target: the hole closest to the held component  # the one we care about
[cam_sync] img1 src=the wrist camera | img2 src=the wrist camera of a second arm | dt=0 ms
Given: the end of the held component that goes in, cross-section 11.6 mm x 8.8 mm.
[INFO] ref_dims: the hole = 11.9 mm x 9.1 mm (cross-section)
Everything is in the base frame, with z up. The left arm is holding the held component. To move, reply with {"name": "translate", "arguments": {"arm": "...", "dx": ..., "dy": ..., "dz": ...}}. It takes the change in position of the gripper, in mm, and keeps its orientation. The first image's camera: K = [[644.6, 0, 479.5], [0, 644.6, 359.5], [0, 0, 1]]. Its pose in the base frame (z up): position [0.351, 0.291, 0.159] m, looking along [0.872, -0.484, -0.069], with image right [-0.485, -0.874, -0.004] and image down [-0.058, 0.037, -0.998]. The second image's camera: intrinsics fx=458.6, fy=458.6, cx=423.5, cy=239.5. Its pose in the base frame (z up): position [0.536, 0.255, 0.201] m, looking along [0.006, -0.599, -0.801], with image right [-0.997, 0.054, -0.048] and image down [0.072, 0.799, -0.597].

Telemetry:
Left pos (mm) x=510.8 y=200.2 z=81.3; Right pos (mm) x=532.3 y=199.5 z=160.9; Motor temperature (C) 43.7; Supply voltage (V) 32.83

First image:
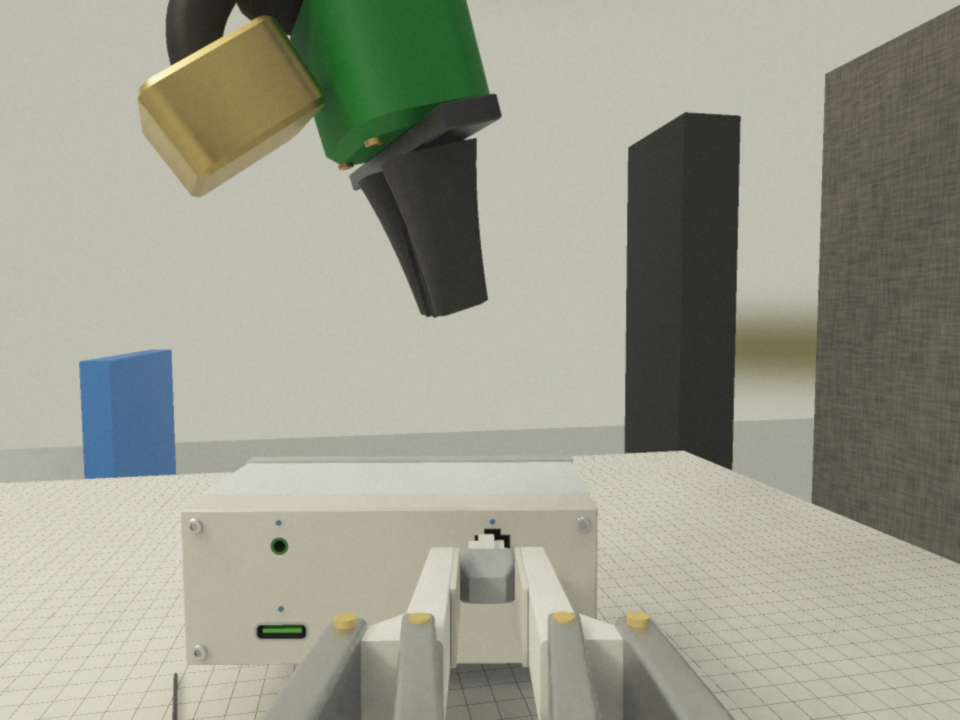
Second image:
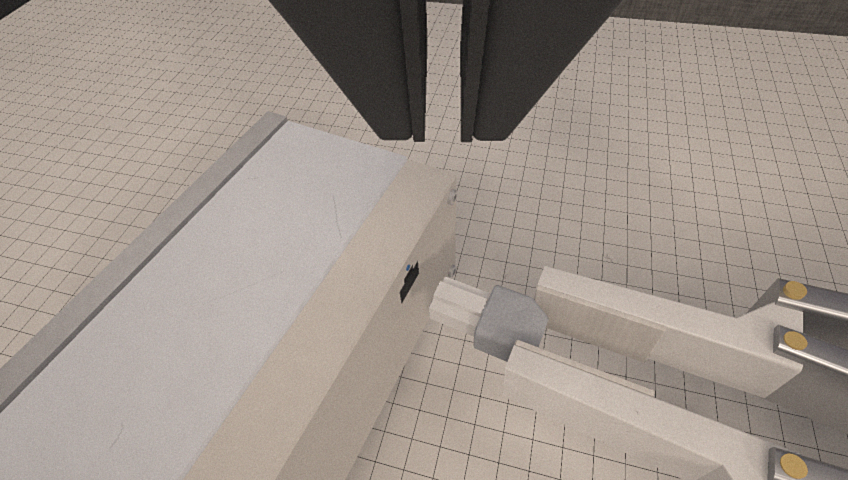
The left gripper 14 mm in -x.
{"name": "translate", "arguments": {"arm": "left", "dx": -14.0, "dy": 0.0, "dz": 0.0}}
